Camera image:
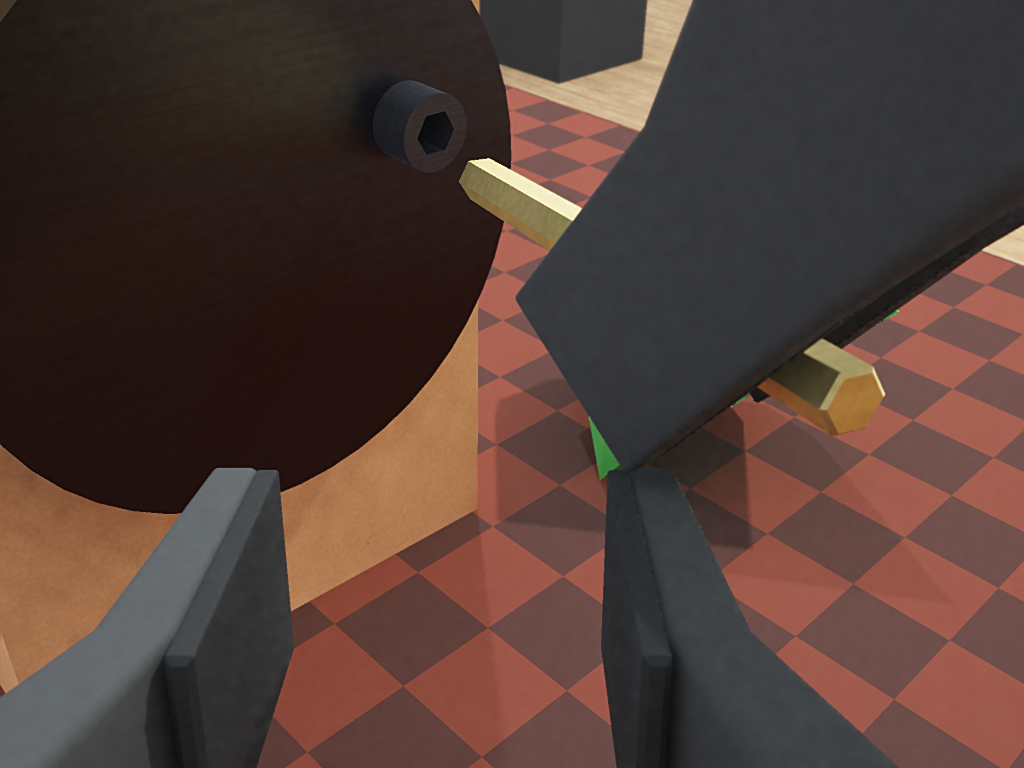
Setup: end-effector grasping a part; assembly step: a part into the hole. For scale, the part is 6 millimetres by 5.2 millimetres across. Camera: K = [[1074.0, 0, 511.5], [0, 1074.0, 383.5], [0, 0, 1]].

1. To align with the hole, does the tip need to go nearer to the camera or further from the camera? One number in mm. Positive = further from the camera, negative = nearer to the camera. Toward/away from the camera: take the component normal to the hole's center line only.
-1.1
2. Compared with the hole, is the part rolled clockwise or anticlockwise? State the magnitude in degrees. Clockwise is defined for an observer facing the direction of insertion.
2° clockwise
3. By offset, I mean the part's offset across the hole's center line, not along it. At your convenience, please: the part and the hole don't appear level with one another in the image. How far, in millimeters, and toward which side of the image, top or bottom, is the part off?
Toward the bottom, 3.1 mm
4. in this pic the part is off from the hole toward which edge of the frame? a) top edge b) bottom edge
b
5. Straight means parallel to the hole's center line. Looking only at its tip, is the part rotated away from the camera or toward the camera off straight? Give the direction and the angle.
Away from the camera, 21°
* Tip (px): (478, 178)
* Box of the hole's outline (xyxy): [418, 111, 453, 155]
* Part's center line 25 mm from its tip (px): (555, 223)
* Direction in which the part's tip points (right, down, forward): [-0.38, -0.38, 0.84]
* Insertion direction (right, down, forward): [-0.67, -0.42, 0.61]
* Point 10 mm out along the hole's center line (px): (481, 153)
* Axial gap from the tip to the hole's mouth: 10.2 mm
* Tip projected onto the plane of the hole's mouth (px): (432, 156)
